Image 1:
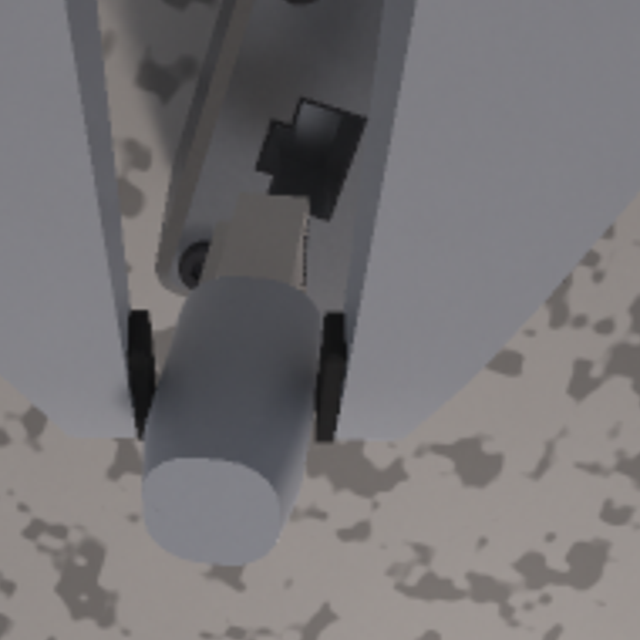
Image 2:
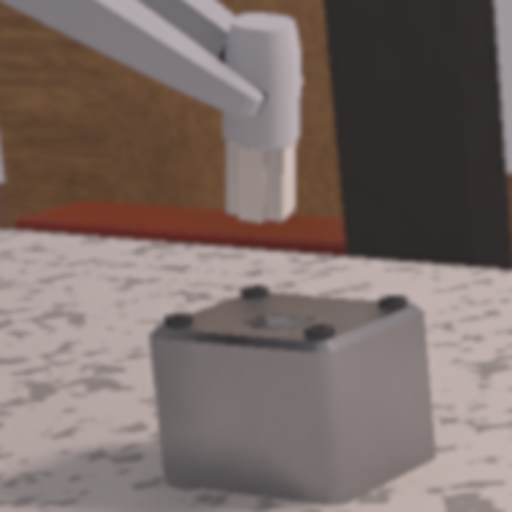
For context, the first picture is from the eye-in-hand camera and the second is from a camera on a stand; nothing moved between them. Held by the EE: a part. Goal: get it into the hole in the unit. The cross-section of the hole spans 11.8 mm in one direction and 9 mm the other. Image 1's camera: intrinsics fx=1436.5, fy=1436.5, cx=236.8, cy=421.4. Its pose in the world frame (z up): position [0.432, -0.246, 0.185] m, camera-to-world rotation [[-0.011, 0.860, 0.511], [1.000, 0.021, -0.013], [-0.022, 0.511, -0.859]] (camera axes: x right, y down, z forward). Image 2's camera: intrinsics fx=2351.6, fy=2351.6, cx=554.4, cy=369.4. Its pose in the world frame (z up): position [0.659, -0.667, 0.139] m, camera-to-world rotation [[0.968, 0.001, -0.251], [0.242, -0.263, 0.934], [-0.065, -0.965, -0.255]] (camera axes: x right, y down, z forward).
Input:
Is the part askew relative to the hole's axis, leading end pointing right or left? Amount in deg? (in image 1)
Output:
right, 8 degrees
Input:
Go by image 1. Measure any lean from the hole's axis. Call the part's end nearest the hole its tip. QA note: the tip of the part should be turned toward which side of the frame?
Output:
Left
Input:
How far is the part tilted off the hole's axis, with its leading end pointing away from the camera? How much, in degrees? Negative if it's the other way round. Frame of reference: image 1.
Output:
-9
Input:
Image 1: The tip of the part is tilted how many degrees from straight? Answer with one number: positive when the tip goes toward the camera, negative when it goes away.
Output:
+9°
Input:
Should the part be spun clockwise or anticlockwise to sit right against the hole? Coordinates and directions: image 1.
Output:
clockwise
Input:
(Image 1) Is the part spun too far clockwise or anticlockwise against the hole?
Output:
anticlockwise
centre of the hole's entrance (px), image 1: (315, 160)
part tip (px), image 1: (273, 244)
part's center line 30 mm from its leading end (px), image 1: (226, 444)
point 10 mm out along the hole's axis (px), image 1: (317, 194)
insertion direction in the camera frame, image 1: [0.02, -0.51, 0.86]
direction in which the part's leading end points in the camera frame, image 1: [0.15, -0.64, 0.76]
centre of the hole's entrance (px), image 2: (278, 321)
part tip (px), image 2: (260, 212)
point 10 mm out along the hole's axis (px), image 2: (274, 272)
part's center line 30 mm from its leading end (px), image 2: (262, 63)
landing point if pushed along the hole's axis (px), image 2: (271, 326)
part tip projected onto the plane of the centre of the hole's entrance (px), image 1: (273, 161)
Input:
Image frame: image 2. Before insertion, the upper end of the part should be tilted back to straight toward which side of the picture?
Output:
Left
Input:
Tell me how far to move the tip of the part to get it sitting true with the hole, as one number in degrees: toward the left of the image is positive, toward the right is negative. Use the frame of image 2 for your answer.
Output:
-6°
